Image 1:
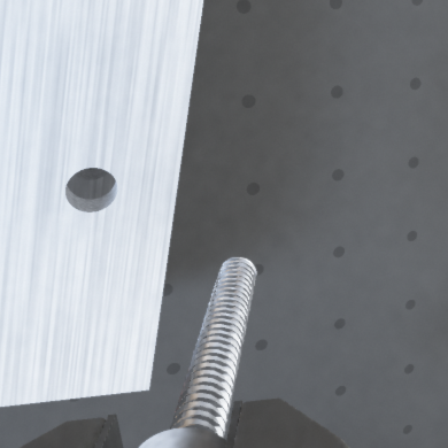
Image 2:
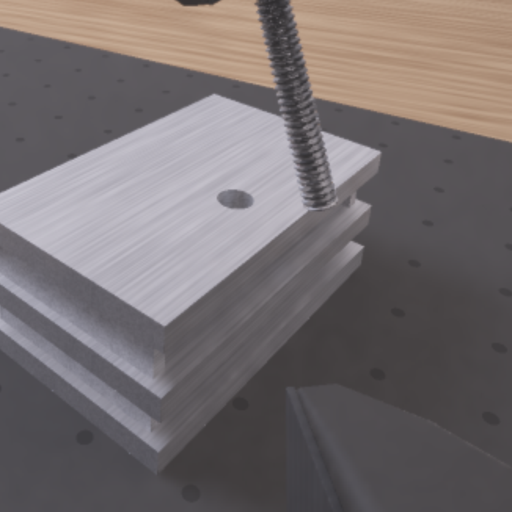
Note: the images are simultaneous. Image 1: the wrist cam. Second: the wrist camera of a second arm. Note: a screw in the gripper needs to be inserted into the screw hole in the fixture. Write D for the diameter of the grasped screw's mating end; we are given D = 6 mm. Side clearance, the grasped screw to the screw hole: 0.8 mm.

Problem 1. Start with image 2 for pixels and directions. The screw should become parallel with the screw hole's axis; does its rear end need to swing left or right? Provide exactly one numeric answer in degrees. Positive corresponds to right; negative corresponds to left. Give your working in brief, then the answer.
Tip at (320, 204)
30 mm back along its center line: (280, 34)
If it were straight, that would be at (346, 34)
The difference has a component of 64.6 px left
At about 6.58 px/mm, that's 64.6 / 6.58 = 9.8 mm
Its rear end leans asin(9.8 / 30) = 19° that way, so its tip points right
=> 19
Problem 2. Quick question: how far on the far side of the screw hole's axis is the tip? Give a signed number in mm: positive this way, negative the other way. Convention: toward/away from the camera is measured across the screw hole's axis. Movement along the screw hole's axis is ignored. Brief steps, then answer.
Image 2: tip at (320, 204), screw hole at (235, 199)
Image 1: tip at (238, 271), screw hole at (91, 190)
Let g be the gap along the axis, d the offset away from image 2's camera, and s the offset to the right in image 2
s ≈ 15.5 mm
In image 2 it looks 0.8 mm out along the axis: 0.85 g + 0.52 d - 0.03 s = 0.8
In image 1 it looks 14.8 mm out along the axis: 0.36 g - 0.87 d - 0.34 s = 14.8
Solving: g = 12.4 mm, d = -17.9 mm
=> -17.9
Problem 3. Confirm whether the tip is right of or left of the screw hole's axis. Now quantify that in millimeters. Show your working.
Tip at (320, 204), screw hole at (235, 199)
Gap along the axis ≈ 12.4 mm
Pushed straight in, it lands at (311, 264)
Its miss has a component of 83.0 px right
Scale that way ≈ 5.37 px/mm
Offset = 83.0 / 5.37 = 15.5 mm
=> Right, 15.5 mm
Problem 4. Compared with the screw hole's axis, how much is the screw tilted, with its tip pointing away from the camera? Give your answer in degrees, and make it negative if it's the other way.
-6
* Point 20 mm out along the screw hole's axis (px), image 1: (93, 246)
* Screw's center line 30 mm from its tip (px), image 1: (202, 411)
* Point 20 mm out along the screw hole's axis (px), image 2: (243, 109)
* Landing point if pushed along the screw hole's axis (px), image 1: (223, 238)
